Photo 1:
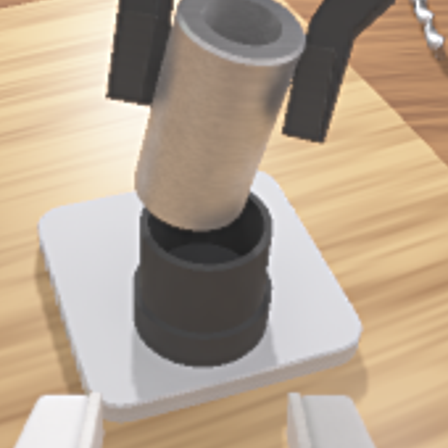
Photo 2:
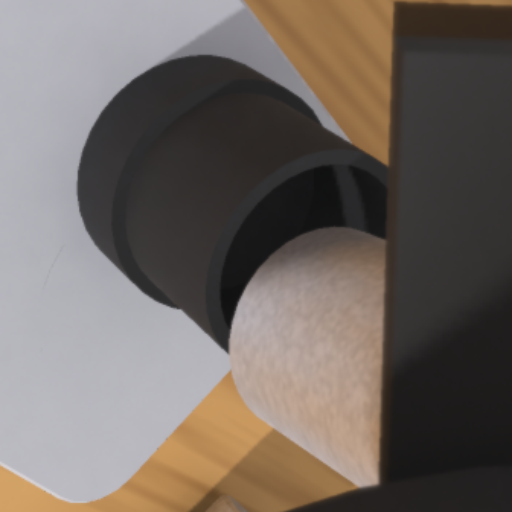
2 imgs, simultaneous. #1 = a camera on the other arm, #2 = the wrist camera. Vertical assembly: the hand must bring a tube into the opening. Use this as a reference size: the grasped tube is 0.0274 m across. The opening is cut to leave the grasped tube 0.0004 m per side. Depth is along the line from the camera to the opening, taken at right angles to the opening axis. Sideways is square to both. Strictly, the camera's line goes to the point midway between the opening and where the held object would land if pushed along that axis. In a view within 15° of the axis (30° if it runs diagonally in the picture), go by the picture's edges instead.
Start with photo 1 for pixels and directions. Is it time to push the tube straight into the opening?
Not yet. Tilt the tube's tail end 11° to the left and 3° away from the viewer, pivoting on its tip. Move the tube 4.4 mm to the right and 4.5 mm toward the viewer. Then push it straight in.
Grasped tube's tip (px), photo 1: (189,187)
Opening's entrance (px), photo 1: (206,221)
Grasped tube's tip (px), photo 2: (323,331)
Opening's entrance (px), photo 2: (314,265)
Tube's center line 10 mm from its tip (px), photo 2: (369,354)
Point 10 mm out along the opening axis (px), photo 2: (358,298)
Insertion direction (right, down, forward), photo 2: [-0.61, -0.43, 0.67]
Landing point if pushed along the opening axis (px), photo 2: (294,307)
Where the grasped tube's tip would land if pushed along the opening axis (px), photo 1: (189,208)
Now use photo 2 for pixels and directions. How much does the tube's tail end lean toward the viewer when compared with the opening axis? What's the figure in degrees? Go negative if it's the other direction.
8
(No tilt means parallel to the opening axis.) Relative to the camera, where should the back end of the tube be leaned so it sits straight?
Away from the camera
